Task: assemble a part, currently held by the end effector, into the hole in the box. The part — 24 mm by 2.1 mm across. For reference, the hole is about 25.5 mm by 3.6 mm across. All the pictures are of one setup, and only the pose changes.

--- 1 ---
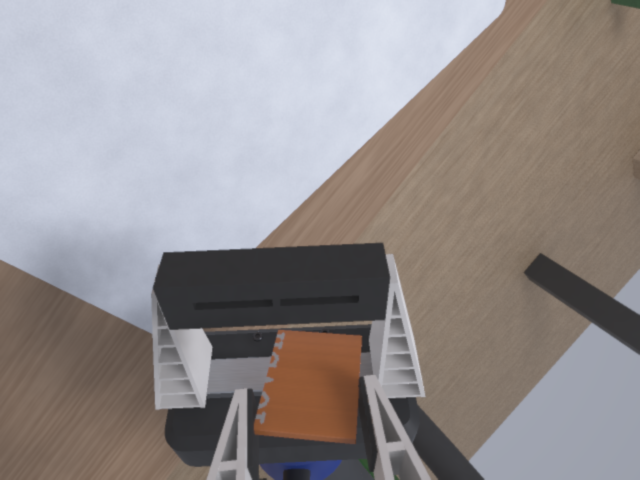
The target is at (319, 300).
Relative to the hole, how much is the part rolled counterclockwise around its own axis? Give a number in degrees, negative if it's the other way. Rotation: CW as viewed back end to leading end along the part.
0
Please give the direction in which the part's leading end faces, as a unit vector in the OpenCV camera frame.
[0.12, -0.58, 0.81]
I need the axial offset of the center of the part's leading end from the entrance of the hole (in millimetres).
17.0 mm

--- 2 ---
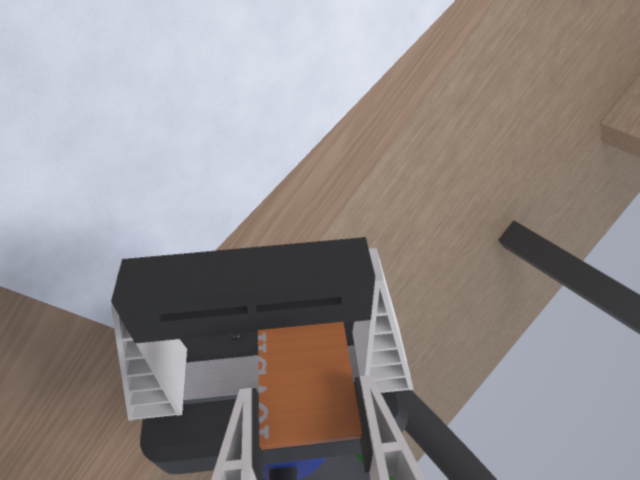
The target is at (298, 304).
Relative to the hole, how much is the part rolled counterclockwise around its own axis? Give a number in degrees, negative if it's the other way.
0
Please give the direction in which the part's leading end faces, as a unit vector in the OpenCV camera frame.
[-0.10, -0.71, 0.69]
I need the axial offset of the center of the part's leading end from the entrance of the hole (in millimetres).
8.0 mm

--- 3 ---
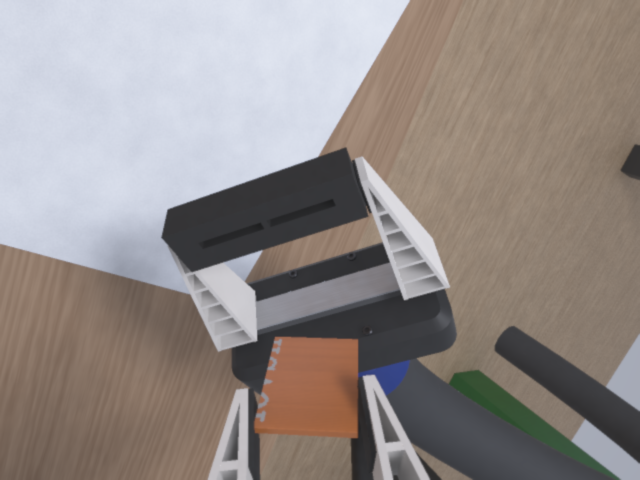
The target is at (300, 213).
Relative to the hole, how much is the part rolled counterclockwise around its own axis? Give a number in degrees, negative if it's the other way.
-18
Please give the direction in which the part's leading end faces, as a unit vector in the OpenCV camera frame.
[0.08, -0.48, 0.87]
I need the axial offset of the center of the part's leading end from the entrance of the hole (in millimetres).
50.4 mm

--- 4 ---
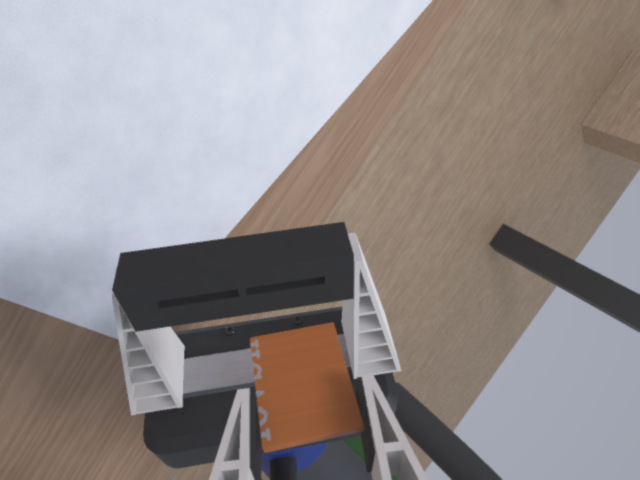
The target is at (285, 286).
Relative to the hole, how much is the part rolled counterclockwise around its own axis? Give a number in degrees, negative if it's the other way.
-1
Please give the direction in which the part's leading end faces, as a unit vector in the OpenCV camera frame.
[-0.20, -0.65, 0.74]
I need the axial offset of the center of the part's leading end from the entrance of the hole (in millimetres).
20.0 mm

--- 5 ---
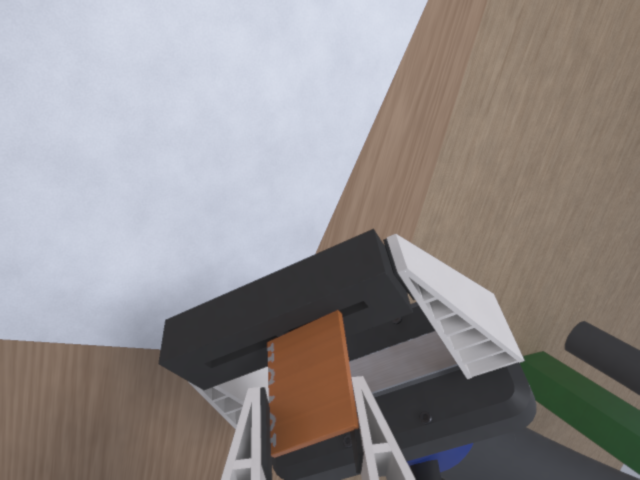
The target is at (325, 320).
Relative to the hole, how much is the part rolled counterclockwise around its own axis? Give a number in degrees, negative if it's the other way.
5
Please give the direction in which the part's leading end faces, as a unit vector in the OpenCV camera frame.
[-0.09, -0.71, 0.70]
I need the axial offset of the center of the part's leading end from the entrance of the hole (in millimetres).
0.2 mm

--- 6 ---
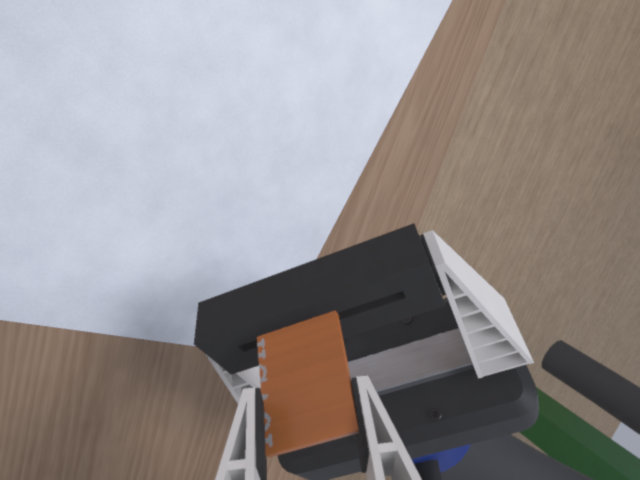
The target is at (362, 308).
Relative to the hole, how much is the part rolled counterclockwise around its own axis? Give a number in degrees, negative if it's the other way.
0
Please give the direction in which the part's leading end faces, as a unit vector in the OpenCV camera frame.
[-0.14, -0.77, 0.62]
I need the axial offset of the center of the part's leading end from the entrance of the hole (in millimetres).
4.7 mm

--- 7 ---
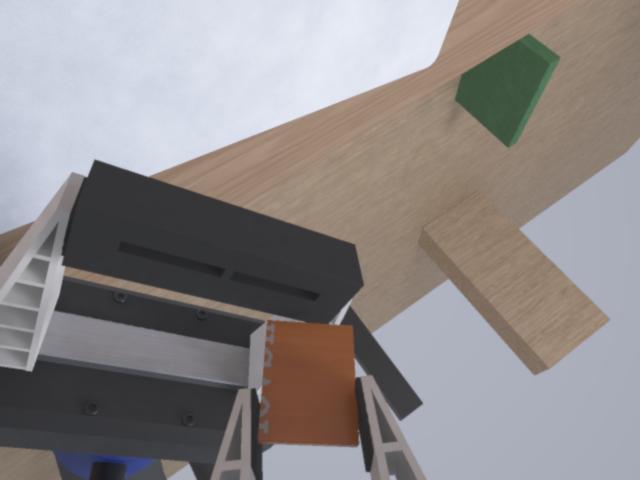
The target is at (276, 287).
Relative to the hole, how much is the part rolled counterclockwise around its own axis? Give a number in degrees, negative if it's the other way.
21
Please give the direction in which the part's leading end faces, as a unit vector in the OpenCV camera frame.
[0.00, -0.77, 0.64]
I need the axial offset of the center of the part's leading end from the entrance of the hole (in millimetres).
5.3 mm

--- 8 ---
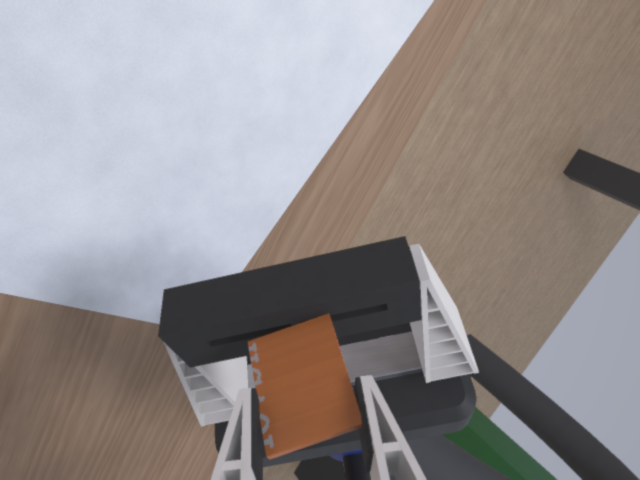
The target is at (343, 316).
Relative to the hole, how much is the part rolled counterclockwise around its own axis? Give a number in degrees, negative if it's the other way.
1
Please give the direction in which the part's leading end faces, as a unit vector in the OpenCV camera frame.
[-0.24, -0.70, 0.67]
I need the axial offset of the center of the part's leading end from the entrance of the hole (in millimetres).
1.8 mm
